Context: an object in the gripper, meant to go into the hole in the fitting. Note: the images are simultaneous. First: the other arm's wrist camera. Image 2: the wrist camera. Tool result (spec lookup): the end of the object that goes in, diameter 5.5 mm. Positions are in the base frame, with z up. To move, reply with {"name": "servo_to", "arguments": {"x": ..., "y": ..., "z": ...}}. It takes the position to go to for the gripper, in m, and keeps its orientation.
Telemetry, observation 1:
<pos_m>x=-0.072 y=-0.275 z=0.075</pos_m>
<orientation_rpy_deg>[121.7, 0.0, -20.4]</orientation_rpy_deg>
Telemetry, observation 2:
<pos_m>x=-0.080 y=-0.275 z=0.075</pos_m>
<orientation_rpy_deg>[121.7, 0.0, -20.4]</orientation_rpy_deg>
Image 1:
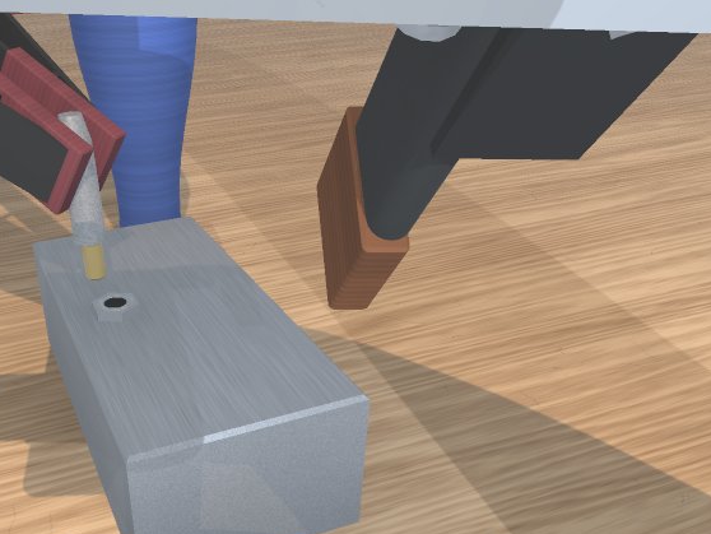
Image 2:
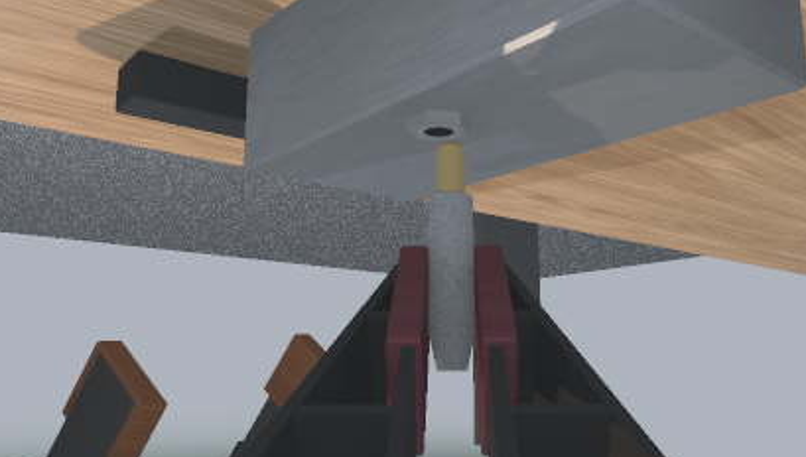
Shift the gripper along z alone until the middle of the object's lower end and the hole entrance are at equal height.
{"name": "servo_to", "arguments": {"x": -0.080, "y": -0.275, "z": 0.070}}
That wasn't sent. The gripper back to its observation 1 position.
{"name": "servo_to", "arguments": {"x": -0.072, "y": -0.275, "z": 0.075}}
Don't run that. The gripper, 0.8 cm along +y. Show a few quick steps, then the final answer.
Now at x=-0.080 y=-0.275 z=0.075
Move by x=0.000 y=0.008 z=0.000
x: -0.080 + 0.000 = -0.080
y: -0.275 + 0.008 = -0.267
z: 0.075 + 0.000 = 0.075
Final answer: {"name": "servo_to", "arguments": {"x": -0.080, "y": -0.267, "z": 0.075}}
